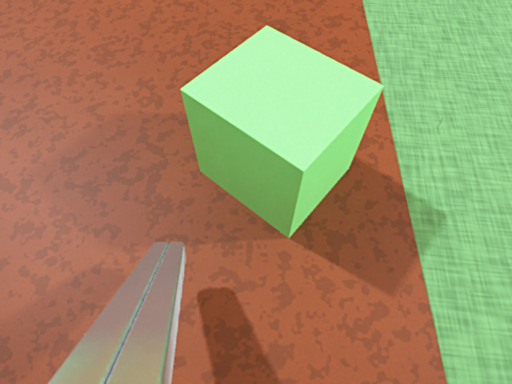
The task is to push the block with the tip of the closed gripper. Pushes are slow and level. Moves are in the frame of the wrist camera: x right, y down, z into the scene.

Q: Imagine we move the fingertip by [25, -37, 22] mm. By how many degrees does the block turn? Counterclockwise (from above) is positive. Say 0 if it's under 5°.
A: -15

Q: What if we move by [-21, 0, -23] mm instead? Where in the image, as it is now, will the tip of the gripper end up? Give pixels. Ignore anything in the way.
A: [63, 264]

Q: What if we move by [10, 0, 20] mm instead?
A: [210, 240]
